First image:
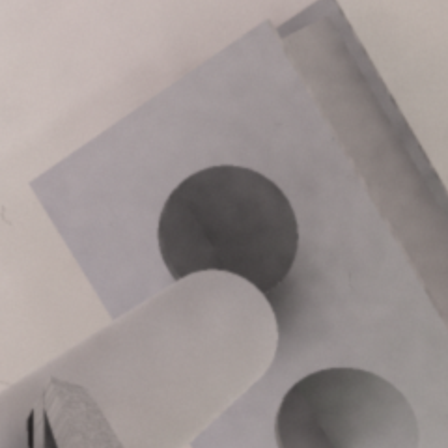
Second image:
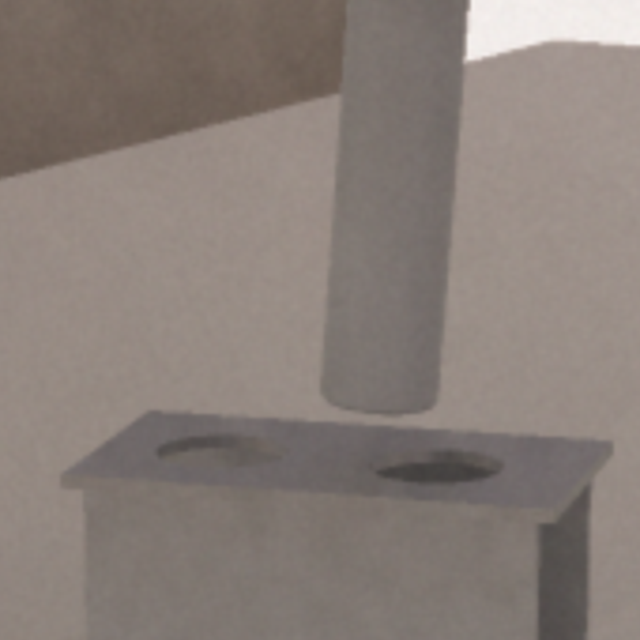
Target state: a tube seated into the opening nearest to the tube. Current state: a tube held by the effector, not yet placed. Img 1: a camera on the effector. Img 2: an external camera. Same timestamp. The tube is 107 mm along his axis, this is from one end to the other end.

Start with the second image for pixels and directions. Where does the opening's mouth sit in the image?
x=436, y=466
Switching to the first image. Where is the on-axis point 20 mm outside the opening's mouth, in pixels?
x=191, y=267
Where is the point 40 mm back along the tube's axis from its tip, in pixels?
x=124, y=401
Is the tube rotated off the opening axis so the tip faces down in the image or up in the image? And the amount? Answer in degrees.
down, 2.4 deg
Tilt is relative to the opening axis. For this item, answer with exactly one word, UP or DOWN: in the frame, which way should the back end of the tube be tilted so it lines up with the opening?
DOWN
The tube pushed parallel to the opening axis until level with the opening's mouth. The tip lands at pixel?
x=231, y=314
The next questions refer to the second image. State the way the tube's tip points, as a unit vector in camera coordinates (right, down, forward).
[-0.05, 0.96, 0.26]
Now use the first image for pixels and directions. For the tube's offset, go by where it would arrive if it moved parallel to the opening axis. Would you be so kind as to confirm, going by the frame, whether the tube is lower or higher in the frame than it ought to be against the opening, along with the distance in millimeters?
Lower, 14 mm
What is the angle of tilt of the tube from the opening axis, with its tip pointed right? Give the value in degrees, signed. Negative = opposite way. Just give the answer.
3.3
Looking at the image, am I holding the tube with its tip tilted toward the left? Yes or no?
No
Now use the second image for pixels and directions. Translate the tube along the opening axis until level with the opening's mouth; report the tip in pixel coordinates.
x=378, y=452
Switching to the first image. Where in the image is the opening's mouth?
x=226, y=236
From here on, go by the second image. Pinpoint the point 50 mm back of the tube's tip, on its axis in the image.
x=399, y=126
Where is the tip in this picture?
x=378, y=402
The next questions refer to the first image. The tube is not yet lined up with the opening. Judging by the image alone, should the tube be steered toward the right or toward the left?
Toward the left
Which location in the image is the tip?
x=216, y=331
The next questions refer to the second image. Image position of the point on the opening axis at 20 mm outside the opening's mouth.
x=436, y=356
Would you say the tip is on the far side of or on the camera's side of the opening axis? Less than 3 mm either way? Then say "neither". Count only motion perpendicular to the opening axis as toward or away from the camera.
far side
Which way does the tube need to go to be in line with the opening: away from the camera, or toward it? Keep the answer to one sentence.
It needs to go toward the camera.
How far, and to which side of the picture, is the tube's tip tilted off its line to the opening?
4.1° to the left
